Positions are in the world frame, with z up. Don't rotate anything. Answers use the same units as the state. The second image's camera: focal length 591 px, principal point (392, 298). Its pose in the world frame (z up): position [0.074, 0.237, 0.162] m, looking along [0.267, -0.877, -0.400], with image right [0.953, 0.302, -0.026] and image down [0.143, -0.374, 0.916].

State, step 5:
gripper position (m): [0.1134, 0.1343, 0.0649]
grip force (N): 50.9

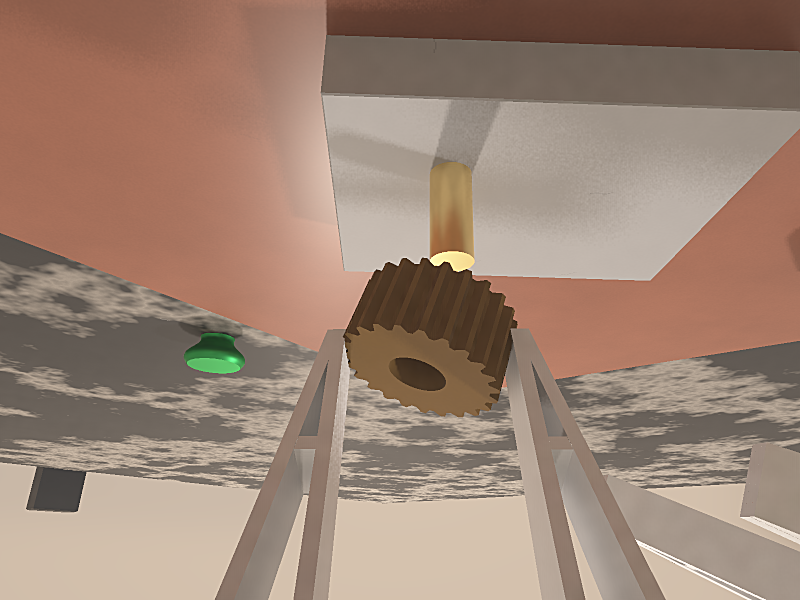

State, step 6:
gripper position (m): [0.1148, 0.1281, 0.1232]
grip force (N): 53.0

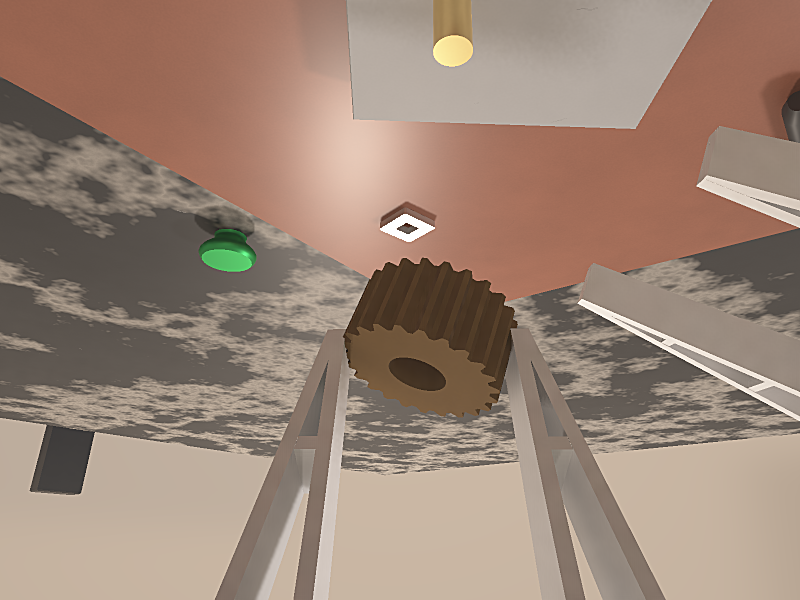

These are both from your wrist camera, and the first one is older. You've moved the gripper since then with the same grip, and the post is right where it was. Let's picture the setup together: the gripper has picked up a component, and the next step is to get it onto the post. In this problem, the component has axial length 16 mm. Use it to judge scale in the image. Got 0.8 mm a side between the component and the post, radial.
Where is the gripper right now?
[0.1148, 0.1281, 0.1232]
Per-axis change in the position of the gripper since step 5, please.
[0.0014, -0.0062, 0.0583]
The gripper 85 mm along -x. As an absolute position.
[0.0298, 0.1281, 0.1232]
